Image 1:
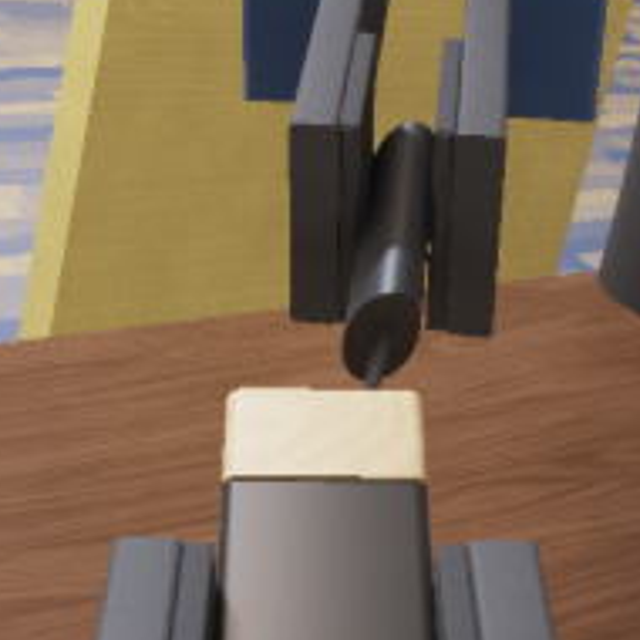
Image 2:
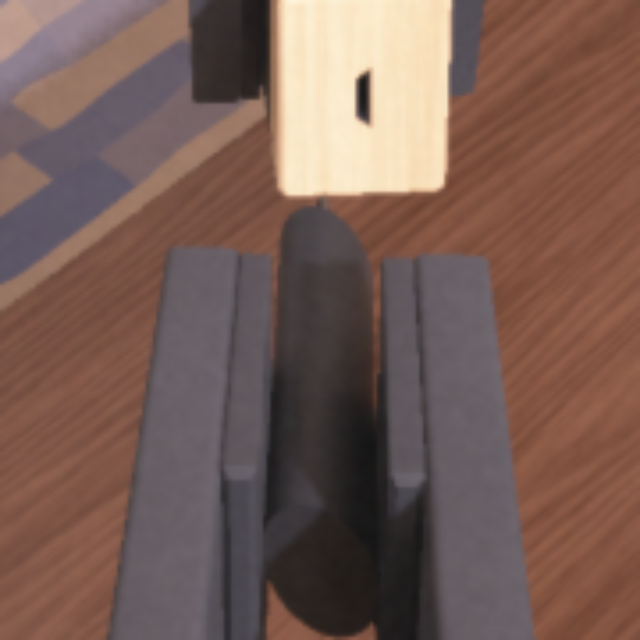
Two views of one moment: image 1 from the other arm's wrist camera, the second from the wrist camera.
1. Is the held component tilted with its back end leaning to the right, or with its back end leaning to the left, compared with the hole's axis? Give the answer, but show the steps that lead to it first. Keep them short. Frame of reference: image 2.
Tip at (327,205)
30 mm back along its center line: (322,531)
If it were straight, that would be at (384,484)
The difference has a component of 72.8 px to the left
At about 17.76 px/mm, that's 72.8 / 17.76 = 4.1 mm
Its back end leans asin(4.1 / 30) = 8° that way, so its tip points to the right
Answer: Left

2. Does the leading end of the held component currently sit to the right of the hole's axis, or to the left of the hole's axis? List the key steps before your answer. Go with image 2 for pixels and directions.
Tip at (327,205), hole at (363,97)
Gap along the axis ≈ 10.3 mm
Pushed straight in, it lands at (313,138)
Its miss has a component of 58.4 px to the left
Scale that way ≈ 12.65 px/mm
Offset = 58.4 / 12.65 = 4.6 mm
Answer: Left

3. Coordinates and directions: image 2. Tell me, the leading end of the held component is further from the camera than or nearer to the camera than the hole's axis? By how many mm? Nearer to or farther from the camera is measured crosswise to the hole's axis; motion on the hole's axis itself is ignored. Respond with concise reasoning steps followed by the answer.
Image 2: tip at (327,205), hole at (363,97)
Image 1: tip at (374,392), hole at (324,468)
Let g be the gap along the axis, d the offset away from image 2's camera, and s the offset to the right in image 2
s ≈ -4.6 mm
In image 2 it looks 6.8 mm out along the axis: 0.47 g + 0.88 d + 0.03 s = 6.8
In image 1 it looks 5.9 mm out along the axis: 0.78 g - 0.61 d + 0.14 s = 5.9
Solving: g = 10.3 mm, d = 2.4 mm
Answer: Further, 2.4 mm

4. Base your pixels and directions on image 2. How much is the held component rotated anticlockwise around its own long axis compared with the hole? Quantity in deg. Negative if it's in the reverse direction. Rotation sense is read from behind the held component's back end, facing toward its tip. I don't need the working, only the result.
+19

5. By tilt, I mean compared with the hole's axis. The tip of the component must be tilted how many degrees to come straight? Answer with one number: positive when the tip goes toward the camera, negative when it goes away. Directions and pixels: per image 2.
-5°

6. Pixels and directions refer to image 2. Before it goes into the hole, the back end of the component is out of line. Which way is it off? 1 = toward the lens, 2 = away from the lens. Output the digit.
2
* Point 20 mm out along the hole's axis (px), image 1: (324,274)
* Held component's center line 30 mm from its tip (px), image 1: (400,179)
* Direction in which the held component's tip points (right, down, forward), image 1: [-0.14, 0.48, -0.86]
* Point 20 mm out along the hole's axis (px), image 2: (401,233)
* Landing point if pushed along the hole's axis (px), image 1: (377,499)
